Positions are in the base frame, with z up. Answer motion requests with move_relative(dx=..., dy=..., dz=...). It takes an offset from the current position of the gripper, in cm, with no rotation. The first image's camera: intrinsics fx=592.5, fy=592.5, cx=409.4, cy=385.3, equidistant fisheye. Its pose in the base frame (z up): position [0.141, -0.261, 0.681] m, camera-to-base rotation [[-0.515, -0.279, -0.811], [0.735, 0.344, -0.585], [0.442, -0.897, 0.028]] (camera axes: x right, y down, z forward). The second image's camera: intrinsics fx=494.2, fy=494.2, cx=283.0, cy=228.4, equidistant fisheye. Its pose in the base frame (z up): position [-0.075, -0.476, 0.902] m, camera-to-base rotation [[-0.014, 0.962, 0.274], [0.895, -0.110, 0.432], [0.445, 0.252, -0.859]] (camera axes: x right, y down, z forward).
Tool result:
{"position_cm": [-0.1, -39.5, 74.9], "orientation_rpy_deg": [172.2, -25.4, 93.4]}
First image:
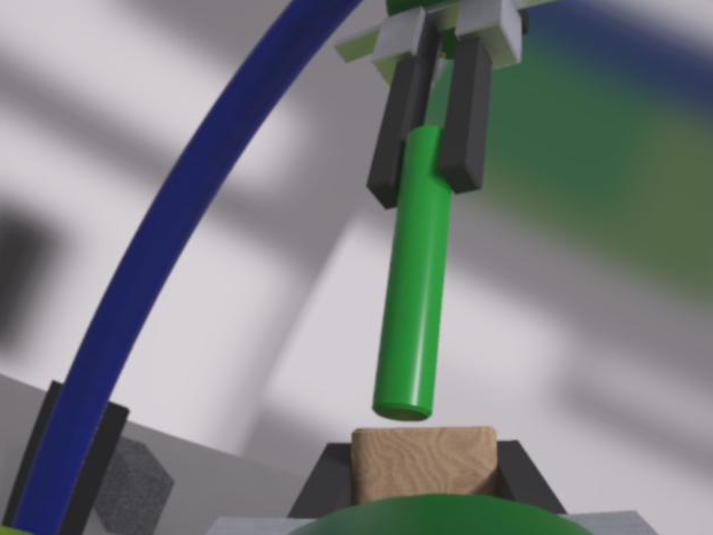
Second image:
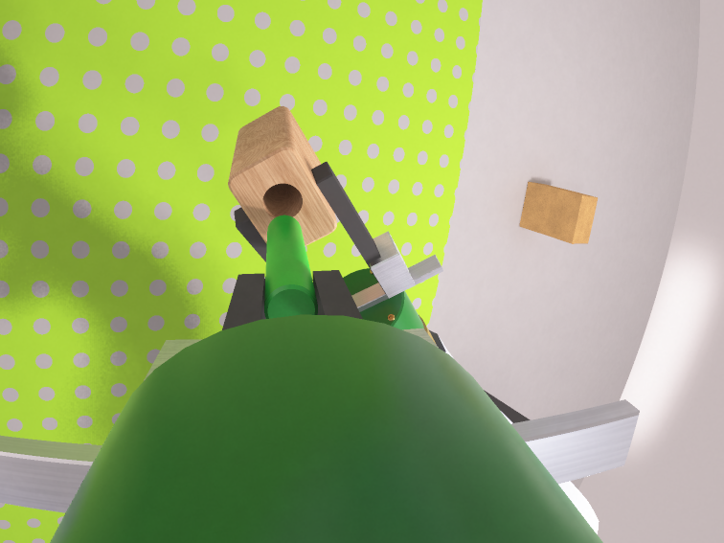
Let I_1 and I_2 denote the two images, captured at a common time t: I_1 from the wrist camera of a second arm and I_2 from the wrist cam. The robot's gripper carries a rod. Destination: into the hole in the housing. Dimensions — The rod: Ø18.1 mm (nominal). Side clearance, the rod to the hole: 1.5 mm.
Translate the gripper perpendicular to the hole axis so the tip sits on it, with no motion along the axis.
move_relative(dx=-1.5, dy=-0.2, dz=0.2)
